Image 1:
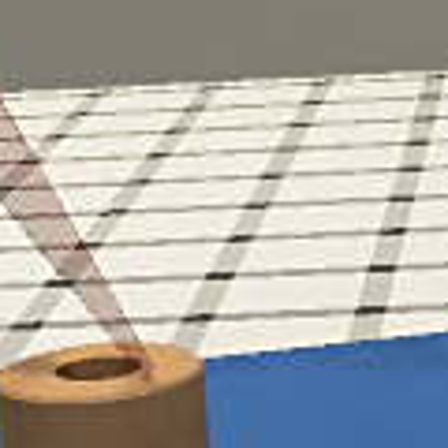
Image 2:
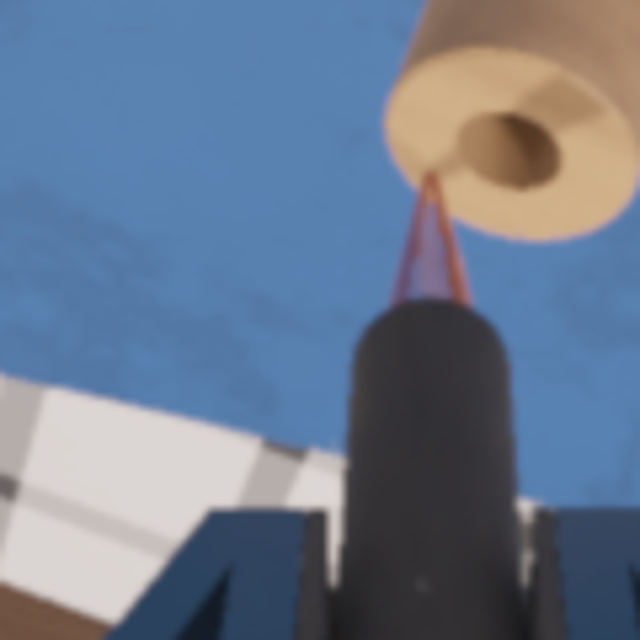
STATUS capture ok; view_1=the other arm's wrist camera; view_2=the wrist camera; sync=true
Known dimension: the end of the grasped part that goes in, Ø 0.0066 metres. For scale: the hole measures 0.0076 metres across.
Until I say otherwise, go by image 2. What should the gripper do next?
Tilt the grasped part's rear end 7° to the left and 30° further from the camera, pivoting on its tip. Move the grasped part 4.5 mm to the right and 4.8 mm nearer to the camera. Then slide it straight in.
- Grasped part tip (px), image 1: (149, 373)
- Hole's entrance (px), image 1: (98, 368)
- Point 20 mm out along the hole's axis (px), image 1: (77, 139)
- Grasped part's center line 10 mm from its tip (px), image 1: (82, 275)
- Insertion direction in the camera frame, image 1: [0.06, 0.98, 0.21]
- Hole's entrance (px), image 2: (509, 151)
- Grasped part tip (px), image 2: (430, 179)
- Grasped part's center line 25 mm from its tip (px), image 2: (430, 313)
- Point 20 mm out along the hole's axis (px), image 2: (435, 370)
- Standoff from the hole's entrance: 0.5 mm
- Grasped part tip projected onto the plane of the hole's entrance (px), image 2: (432, 174)
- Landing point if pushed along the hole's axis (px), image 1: (150, 379)

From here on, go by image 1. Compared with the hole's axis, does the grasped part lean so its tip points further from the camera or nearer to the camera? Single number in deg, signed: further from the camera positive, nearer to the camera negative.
-12

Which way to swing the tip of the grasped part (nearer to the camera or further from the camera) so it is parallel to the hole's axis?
Further
